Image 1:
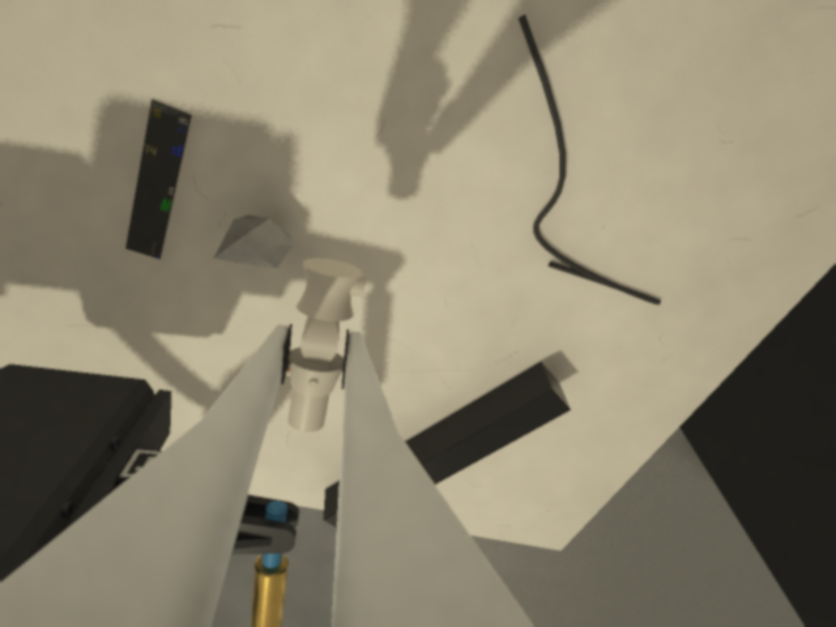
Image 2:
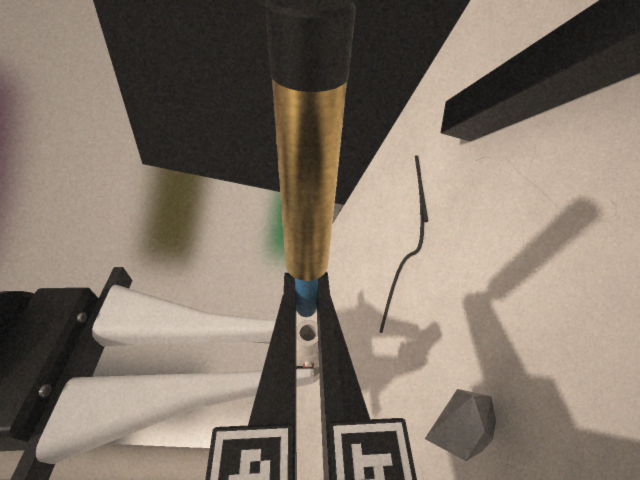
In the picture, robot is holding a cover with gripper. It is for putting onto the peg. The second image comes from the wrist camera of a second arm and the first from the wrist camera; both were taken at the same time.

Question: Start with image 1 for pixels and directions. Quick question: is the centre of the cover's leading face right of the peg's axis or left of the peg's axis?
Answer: Right

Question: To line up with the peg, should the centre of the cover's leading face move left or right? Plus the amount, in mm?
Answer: Left, 6.9 mm

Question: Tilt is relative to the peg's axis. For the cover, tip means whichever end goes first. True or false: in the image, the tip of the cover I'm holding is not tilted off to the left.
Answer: False

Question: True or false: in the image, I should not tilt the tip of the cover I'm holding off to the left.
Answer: True

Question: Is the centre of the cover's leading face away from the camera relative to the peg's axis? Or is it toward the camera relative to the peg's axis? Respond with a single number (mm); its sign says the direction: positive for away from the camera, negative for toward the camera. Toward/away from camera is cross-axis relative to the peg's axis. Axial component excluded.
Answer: 0.8

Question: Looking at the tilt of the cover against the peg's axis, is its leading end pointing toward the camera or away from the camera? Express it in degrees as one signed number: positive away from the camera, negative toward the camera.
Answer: -1

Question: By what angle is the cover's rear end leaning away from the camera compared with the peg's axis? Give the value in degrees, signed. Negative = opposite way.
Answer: 1

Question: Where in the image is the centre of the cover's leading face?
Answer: (306, 422)

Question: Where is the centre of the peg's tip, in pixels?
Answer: (277, 504)

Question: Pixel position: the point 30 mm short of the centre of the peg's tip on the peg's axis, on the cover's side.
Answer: (283, 432)

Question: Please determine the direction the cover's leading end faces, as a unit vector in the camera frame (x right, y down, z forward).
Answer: [-0.21, 0.92, 0.33]

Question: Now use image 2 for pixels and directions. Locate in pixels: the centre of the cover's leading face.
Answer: (308, 332)

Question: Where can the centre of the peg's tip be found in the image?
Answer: (306, 309)

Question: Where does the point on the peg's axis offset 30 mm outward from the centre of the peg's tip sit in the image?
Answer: (305, 344)

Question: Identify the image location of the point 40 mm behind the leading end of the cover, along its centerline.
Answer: (308, 360)

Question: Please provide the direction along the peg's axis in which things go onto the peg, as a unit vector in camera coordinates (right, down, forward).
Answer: [0.04, -0.65, -0.76]

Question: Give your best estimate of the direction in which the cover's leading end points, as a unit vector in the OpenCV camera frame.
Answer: [0.03, -0.61, -0.79]

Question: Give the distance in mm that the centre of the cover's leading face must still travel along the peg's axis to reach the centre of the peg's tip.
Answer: 33.7 mm

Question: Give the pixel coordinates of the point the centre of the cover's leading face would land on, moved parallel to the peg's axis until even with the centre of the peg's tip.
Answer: (309, 292)

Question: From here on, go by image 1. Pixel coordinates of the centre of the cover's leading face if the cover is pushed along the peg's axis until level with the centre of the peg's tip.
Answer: (297, 503)

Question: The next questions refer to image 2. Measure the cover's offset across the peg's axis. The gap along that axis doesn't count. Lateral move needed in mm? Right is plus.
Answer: -0.9 mm

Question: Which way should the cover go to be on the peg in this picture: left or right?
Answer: left

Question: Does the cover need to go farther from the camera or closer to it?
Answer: Closer to the camera, by 6.8 mm.

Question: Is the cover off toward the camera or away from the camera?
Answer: away from the camera
